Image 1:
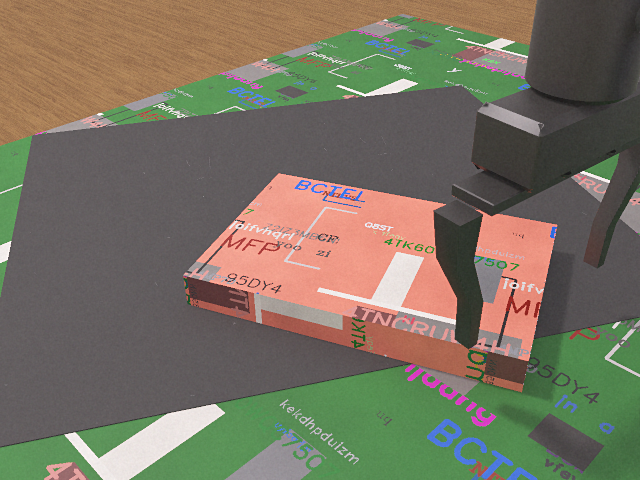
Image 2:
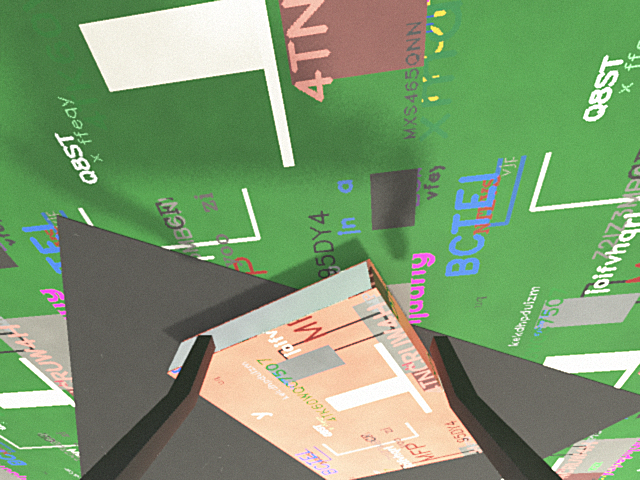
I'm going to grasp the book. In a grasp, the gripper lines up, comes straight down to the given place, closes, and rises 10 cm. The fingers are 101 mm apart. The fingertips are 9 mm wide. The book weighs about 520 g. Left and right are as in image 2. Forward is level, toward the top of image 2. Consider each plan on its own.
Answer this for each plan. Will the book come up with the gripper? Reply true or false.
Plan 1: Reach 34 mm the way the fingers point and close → false
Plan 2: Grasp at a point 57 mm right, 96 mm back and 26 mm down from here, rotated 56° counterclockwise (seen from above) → false
